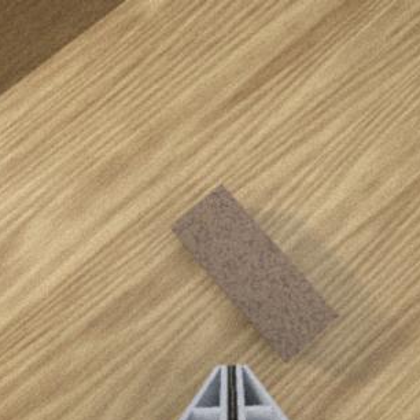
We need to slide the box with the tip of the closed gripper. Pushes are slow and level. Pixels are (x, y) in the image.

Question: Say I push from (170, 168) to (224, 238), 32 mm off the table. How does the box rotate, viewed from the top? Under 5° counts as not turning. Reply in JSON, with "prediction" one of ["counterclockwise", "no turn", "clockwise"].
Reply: {"prediction": "no turn"}
